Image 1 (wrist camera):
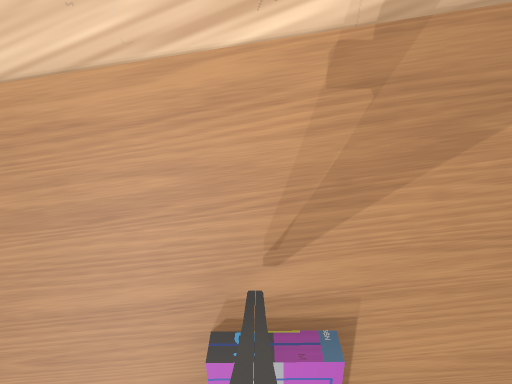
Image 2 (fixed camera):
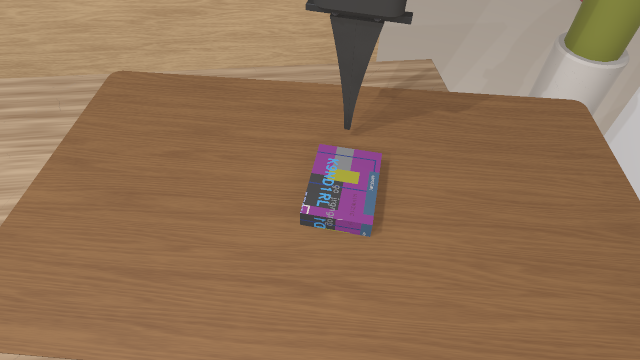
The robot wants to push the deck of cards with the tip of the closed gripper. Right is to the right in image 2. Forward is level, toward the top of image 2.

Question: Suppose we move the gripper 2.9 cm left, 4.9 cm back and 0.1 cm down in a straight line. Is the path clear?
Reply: No.
